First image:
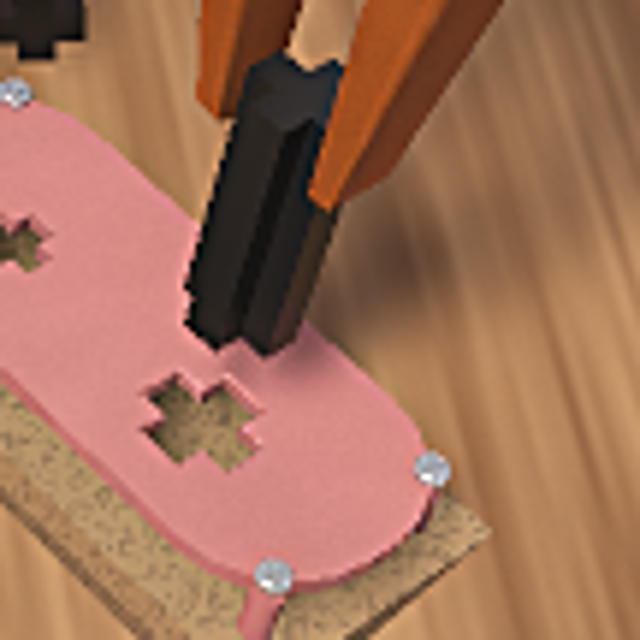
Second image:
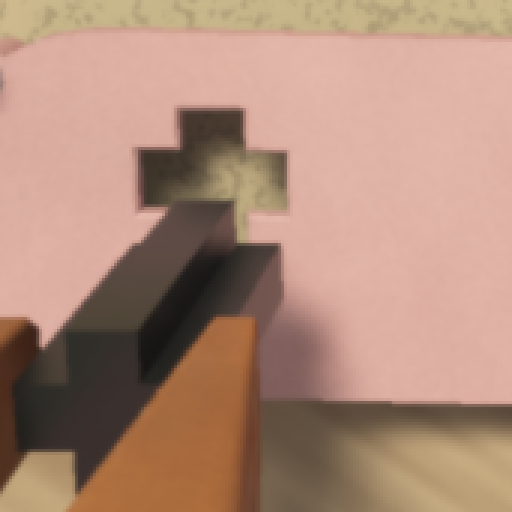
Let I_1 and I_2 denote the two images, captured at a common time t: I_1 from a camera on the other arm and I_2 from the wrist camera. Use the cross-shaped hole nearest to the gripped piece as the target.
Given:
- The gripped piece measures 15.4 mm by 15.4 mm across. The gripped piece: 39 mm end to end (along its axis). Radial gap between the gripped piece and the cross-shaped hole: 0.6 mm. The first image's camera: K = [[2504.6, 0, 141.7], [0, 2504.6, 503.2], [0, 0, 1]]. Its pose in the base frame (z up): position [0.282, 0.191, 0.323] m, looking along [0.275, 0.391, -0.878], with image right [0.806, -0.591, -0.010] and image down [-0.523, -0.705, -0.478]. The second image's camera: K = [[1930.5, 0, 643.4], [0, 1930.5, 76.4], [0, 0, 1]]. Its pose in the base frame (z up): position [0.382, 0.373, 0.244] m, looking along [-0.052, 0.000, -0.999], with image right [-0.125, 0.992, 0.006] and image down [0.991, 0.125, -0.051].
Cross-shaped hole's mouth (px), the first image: [203, 418]
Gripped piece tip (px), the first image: [239, 314]
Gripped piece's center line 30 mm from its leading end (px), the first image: [292, 149]
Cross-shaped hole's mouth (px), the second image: [212, 183]
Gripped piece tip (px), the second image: [208, 270]
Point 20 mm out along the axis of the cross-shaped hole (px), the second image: [168, 235]
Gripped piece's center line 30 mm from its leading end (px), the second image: [134, 378]
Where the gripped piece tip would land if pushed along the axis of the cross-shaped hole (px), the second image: [239, 228]
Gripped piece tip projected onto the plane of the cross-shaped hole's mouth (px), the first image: [215, 389]
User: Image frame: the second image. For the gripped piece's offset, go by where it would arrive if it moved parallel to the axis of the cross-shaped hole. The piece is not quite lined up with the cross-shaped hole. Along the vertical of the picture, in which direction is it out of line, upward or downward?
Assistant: Downward
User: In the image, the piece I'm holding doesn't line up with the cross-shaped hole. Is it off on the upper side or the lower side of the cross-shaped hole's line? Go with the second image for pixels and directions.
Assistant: lower
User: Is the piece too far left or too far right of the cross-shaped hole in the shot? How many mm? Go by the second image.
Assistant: Right, 2.8 mm
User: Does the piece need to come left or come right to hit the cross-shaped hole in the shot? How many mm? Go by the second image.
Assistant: Left, 2.8 mm
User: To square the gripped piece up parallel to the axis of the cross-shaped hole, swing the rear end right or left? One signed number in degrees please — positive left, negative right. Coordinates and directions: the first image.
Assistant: 0
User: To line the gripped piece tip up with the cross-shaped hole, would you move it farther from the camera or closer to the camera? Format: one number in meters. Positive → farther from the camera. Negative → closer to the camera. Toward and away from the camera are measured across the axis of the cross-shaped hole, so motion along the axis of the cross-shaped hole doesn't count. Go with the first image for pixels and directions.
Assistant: -0.0059
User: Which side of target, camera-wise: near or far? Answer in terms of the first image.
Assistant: Far.
